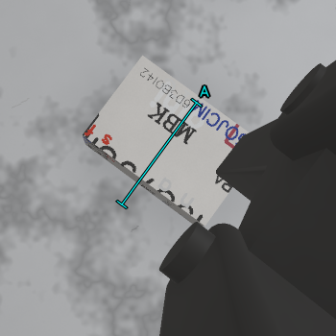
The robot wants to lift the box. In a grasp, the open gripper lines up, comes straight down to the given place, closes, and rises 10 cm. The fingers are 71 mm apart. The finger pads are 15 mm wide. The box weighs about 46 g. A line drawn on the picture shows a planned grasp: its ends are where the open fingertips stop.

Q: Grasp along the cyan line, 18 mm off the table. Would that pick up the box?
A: Yes.
